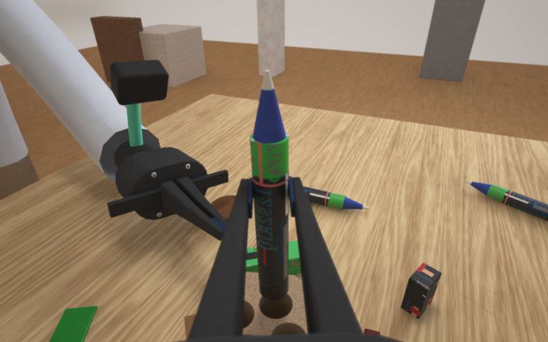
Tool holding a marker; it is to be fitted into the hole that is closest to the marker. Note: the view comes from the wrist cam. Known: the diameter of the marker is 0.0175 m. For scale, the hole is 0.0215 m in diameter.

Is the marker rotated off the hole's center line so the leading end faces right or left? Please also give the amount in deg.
right, 1 degree
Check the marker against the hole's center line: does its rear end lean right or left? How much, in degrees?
left, 1 degree
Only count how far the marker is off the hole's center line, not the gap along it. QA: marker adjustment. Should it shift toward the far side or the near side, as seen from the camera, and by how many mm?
Far side, 2.8 mm
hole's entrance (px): (275, 303)
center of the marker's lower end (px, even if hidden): (273, 289)
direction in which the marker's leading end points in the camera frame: [0.02, 0.86, 0.51]
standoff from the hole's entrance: 17.1 mm
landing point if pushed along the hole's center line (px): (274, 307)
